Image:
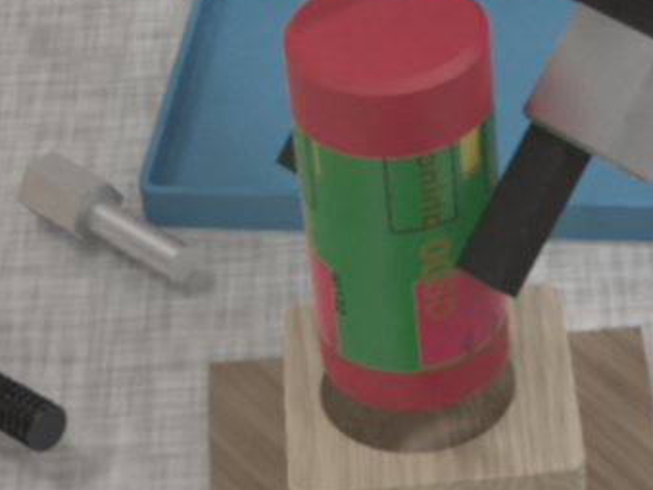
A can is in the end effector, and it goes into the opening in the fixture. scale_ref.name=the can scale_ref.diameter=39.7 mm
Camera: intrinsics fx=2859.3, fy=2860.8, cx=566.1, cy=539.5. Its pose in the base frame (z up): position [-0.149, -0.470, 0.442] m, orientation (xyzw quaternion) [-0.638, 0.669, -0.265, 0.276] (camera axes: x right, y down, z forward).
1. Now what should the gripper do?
It's lined up and straight, so guide it straight in.

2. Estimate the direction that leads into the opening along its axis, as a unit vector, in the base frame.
[0.00, 0.00, -1.00]

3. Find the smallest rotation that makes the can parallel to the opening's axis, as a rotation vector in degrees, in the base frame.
[0, 0, 0]

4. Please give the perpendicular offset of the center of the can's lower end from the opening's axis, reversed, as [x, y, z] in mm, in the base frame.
[-0.1, 0.2, 0.0]

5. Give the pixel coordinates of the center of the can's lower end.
(415, 353)

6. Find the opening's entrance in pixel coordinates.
(417, 386)

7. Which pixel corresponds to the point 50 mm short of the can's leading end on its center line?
(398, 163)

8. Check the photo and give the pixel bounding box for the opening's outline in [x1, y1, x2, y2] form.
[320, 321, 515, 453]

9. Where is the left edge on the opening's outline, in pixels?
(319, 395)

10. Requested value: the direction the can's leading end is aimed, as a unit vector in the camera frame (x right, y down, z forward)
[0.03, 0.71, 0.71]

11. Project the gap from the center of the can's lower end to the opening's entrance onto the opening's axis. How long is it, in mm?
9.2 mm

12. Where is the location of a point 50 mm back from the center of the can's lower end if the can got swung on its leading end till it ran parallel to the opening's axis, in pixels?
(398, 163)

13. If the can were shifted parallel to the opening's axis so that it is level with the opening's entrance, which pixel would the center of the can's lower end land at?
(418, 385)
